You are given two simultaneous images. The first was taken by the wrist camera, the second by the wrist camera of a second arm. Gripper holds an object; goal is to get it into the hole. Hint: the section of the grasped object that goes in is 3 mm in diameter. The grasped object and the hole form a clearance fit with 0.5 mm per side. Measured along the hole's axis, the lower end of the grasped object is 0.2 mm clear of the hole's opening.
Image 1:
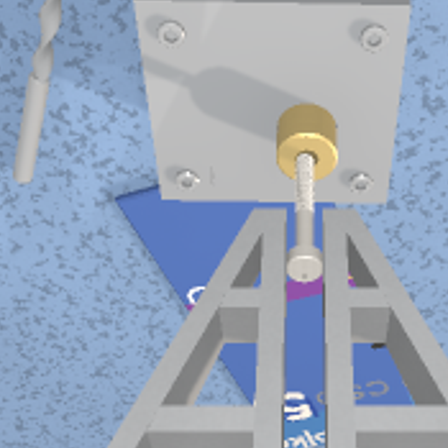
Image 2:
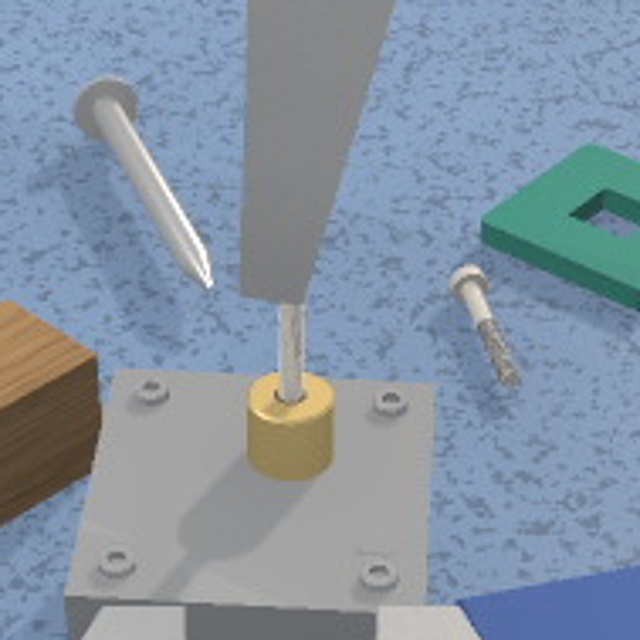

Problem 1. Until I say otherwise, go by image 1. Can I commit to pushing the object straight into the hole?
Yes. It's lined up and straight, so push it straight in.
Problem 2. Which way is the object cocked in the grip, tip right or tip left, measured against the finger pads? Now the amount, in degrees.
0 deg
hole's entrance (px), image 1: (306, 159)
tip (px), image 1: (304, 160)
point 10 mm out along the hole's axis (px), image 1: (306, 197)
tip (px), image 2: (290, 395)
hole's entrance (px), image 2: (290, 394)
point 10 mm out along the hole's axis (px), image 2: (290, 324)
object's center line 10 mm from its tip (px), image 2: (290, 325)
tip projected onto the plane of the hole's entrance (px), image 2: (290, 396)
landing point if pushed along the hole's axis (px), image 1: (304, 159)
